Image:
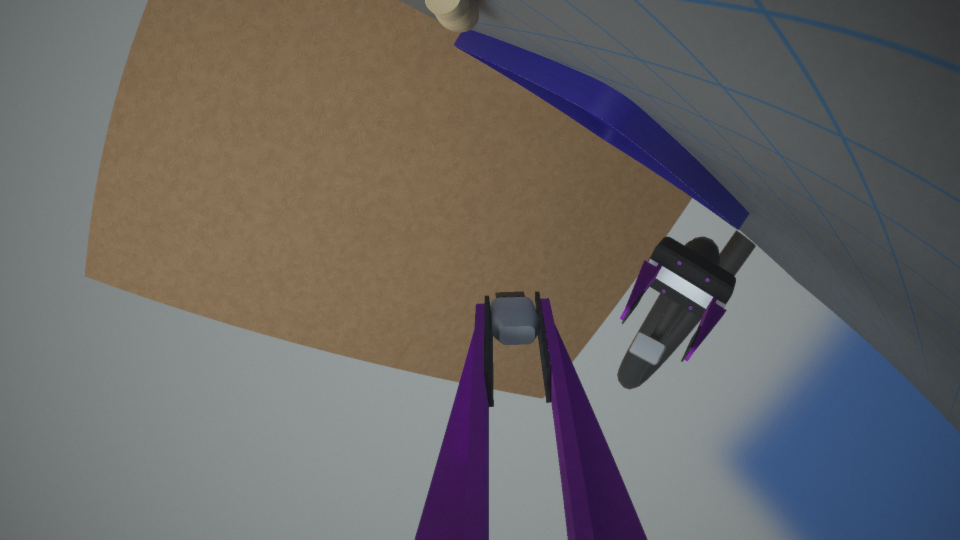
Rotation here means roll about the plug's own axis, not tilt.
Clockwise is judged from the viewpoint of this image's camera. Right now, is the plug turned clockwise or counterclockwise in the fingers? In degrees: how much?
4 degrees clockwise
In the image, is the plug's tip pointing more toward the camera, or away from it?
Away
